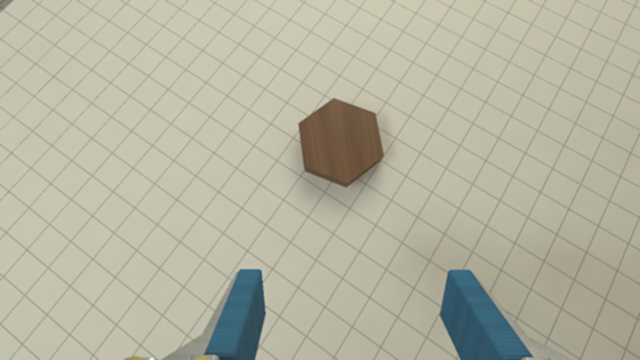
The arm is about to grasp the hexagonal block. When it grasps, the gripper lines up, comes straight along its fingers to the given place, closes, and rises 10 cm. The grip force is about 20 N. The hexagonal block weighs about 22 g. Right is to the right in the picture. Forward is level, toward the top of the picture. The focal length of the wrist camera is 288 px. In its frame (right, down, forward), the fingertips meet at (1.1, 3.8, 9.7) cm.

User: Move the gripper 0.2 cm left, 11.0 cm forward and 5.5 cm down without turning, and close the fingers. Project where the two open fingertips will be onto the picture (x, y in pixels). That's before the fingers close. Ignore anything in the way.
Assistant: (287, 88) and (384, 88)

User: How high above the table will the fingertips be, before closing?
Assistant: 4.6 cm

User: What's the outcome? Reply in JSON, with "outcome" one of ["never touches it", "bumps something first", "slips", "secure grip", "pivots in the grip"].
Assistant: {"outcome": "never touches it"}
